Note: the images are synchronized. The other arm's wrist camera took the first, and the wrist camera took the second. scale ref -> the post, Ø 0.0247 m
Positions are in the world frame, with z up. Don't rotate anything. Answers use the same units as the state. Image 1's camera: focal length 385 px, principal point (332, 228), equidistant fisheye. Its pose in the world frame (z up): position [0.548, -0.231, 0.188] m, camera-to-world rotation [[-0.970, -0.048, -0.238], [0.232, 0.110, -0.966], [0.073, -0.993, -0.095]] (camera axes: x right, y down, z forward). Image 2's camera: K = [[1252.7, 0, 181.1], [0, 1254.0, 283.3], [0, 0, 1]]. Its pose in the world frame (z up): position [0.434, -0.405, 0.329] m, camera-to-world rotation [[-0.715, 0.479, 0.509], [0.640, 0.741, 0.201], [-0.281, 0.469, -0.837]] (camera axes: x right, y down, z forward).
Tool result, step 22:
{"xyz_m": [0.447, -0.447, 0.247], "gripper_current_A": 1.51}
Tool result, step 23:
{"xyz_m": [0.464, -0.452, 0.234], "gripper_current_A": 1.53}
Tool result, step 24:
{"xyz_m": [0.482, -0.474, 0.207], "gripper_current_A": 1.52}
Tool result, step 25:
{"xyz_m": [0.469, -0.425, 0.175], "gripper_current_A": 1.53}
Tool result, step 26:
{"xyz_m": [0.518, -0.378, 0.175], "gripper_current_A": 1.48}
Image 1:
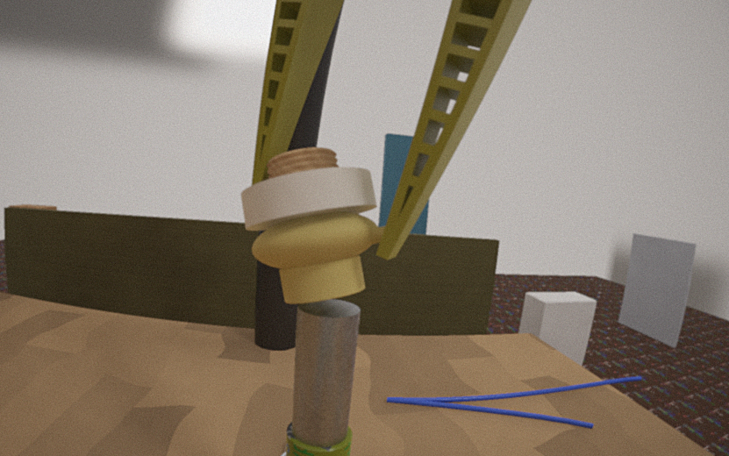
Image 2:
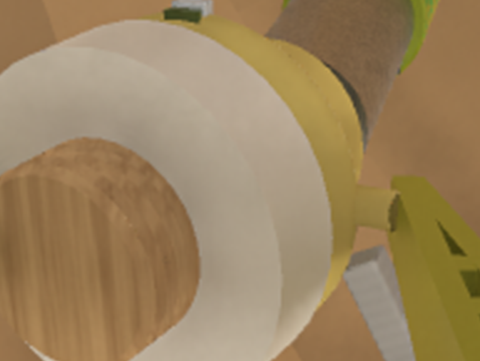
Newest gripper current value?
1.48 A

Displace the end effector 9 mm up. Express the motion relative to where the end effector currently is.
[0.000, 0.000, 0.009]
